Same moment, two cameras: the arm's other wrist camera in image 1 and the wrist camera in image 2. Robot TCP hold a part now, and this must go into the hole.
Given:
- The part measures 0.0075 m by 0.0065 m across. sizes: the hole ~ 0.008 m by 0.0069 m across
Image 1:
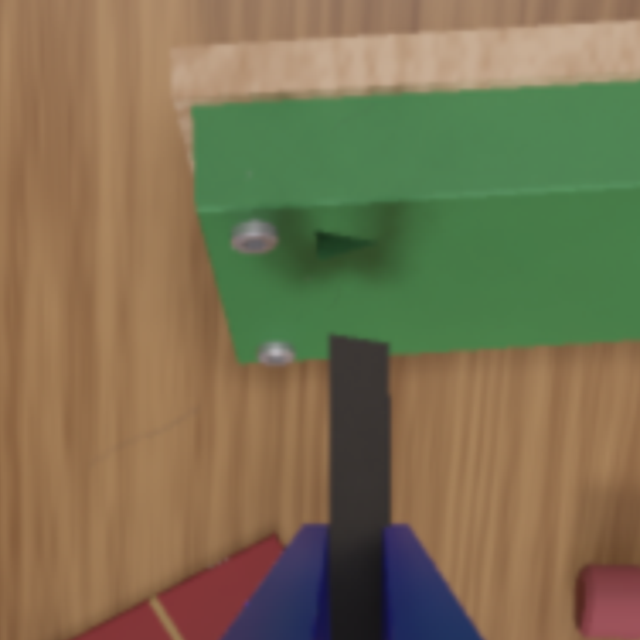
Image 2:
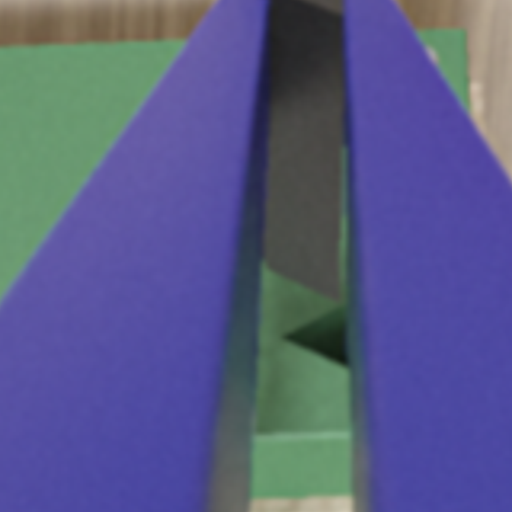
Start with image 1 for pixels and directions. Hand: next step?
Swing the part's back end 4 deg right and 5 deg closer to the camera, pivoting on its tip. Shift the part 0.6 mm left. Then slide it straight in.
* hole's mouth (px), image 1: (337, 245)
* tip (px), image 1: (349, 342)
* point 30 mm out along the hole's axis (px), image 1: (354, 516)
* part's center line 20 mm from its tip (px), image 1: (349, 530)
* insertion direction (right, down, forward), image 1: [-0.06, -0.98, 0.19]
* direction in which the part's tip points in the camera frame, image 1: [0.00, -0.99, 0.11]
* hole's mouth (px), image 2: (330, 336)
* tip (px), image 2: (315, 269)
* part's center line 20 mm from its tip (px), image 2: (314, 110)
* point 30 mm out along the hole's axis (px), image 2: (308, 136)
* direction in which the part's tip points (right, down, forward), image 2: [0.00, 0.71, 0.70]
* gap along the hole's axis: 11.2 mm
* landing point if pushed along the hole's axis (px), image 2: (323, 336)
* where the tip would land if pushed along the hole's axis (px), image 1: (343, 244)
